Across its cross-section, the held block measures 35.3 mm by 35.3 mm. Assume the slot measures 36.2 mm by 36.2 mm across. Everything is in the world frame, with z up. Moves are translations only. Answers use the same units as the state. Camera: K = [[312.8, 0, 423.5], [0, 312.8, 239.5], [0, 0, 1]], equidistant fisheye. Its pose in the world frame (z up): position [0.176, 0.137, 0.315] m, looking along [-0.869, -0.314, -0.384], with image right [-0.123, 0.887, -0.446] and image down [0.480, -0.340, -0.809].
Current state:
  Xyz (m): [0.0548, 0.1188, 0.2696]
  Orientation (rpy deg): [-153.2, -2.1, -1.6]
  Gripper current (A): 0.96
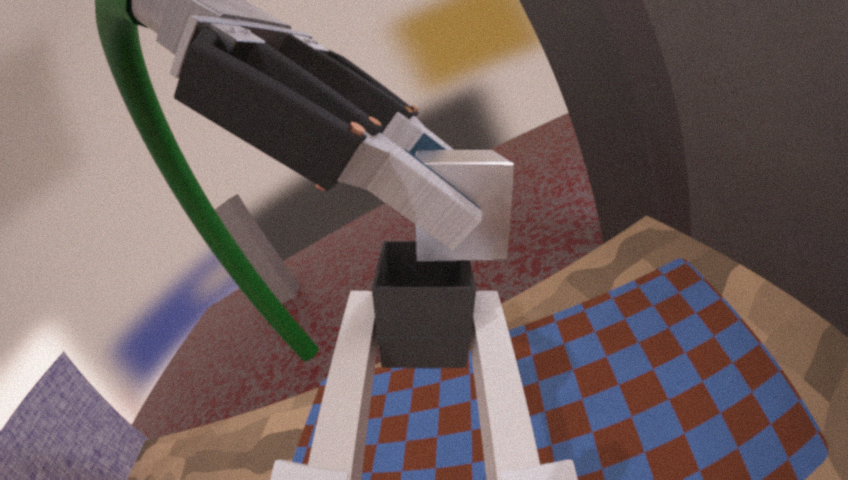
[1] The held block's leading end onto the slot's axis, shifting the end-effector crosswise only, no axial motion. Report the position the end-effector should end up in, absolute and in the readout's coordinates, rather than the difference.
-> [0.0650, 0.1066, 0.2761]
